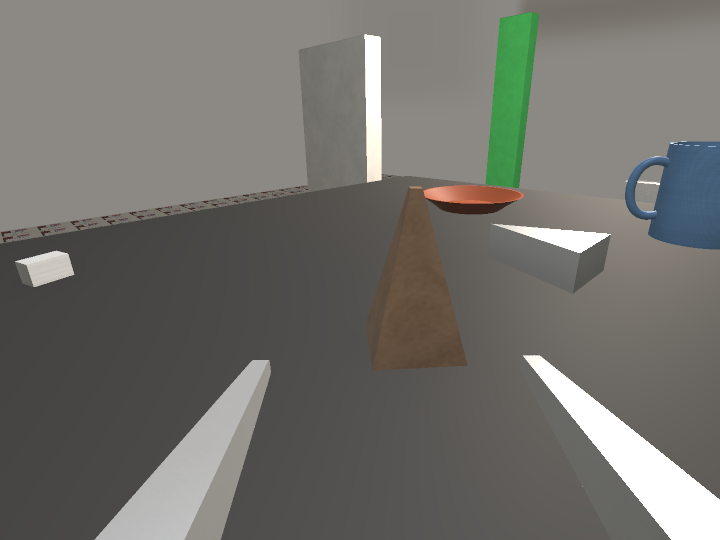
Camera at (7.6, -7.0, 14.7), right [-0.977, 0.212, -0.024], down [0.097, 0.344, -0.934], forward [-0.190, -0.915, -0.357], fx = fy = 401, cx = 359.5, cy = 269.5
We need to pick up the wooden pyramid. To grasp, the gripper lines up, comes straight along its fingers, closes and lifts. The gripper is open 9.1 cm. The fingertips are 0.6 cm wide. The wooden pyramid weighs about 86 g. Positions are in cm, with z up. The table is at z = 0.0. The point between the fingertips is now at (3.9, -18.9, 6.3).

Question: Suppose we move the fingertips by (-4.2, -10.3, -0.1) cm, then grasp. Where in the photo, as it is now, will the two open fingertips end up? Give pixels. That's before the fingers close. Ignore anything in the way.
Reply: (337, 263) and (484, 260)

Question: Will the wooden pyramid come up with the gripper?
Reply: Yes

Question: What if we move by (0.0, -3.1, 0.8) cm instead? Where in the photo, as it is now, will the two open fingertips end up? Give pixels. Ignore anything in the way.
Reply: (267, 309) and (480, 305)
